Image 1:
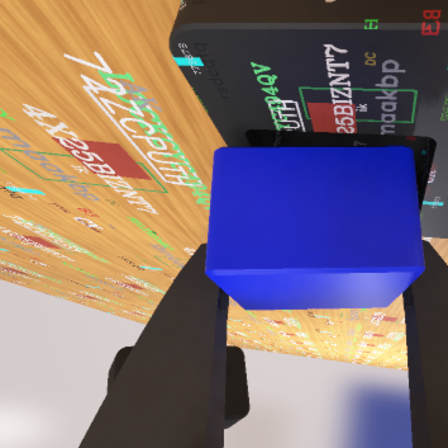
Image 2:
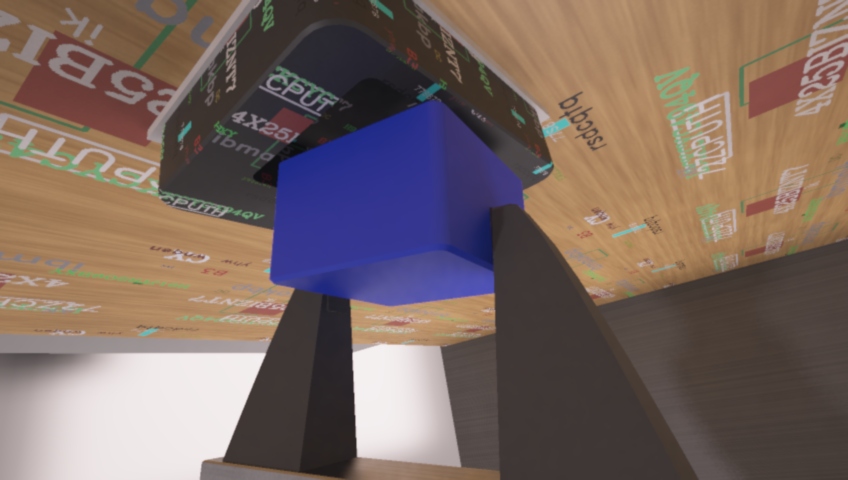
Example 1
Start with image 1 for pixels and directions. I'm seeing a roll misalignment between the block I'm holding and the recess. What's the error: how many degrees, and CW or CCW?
8° CW
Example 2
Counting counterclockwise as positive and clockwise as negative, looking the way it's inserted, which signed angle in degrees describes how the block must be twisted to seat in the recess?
8°
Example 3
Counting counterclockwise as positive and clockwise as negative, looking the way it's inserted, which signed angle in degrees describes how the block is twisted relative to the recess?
-8°
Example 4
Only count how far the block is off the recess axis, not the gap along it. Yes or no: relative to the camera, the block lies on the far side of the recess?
No
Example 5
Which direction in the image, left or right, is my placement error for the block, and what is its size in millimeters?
Left, 8.3 mm
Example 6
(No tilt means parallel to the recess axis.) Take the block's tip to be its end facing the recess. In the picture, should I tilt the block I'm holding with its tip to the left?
No
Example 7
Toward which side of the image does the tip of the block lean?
Left
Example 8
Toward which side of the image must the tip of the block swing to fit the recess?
Right
